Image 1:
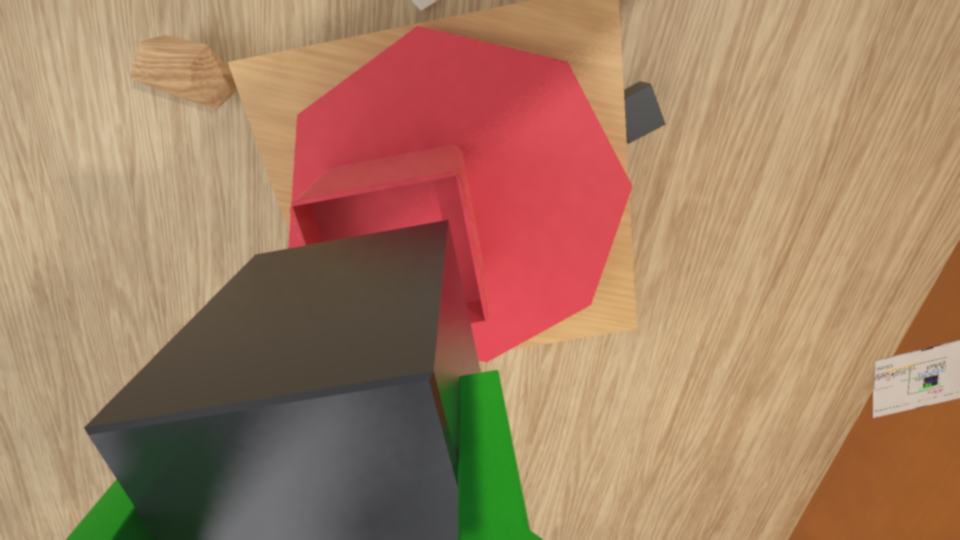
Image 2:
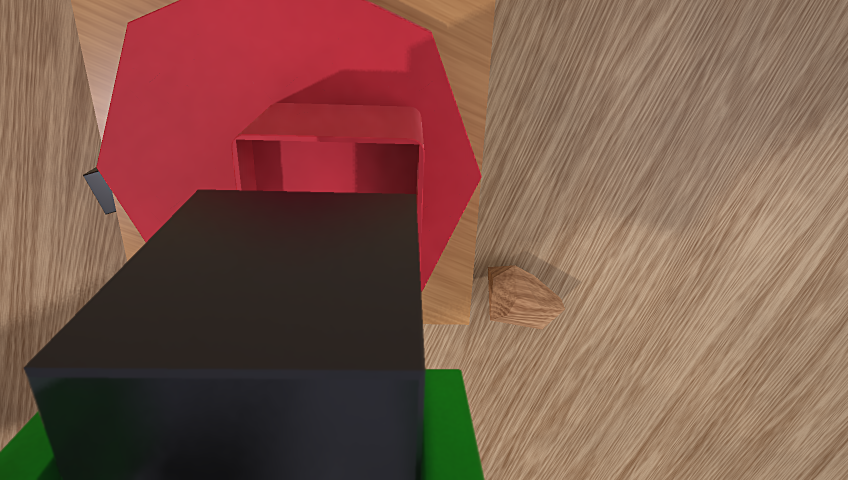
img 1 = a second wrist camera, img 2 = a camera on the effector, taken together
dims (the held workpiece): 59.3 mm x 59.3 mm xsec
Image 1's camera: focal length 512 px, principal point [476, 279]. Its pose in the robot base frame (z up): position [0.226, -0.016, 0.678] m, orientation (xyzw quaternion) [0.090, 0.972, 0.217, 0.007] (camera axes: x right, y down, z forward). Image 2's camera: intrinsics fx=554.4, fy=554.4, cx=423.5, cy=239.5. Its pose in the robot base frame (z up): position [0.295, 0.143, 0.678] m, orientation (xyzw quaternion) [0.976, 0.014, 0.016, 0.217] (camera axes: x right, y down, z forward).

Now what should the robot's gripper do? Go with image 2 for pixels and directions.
It's lined up and straight, so guide it straight in.

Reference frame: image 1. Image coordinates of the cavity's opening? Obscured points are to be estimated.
[394, 266]

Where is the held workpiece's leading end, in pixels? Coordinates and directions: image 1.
[377, 320]

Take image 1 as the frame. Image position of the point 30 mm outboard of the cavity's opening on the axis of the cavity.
[383, 301]

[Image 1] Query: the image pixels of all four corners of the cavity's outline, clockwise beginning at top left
[292, 206], [456, 175], [485, 320], [340, 345]

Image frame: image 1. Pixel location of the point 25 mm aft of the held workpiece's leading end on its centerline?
[363, 365]

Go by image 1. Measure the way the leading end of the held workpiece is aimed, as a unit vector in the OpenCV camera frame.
[-0.02, -0.42, 0.91]

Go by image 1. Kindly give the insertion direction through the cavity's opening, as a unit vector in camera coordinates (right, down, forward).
[-0.02, -0.42, 0.91]

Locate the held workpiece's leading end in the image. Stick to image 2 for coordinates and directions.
[314, 284]

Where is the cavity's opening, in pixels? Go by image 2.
[331, 225]

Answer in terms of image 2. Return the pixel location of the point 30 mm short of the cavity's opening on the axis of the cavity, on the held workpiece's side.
[319, 263]

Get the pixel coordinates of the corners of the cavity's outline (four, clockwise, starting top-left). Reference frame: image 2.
[235, 139], [419, 144], [414, 300], [253, 297]

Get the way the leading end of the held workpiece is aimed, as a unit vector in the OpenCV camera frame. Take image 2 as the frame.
[-0.03, -0.43, 0.90]

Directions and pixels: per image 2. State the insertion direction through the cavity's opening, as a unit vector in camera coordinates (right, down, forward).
[-0.02, -0.42, 0.91]

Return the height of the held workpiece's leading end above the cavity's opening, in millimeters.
43.6

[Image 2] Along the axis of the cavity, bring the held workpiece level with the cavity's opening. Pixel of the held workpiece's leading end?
[332, 225]

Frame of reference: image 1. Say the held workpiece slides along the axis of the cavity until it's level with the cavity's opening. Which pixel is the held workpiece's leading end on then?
[393, 266]

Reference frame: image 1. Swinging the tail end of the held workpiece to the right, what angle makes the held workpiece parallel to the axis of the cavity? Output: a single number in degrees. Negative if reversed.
0
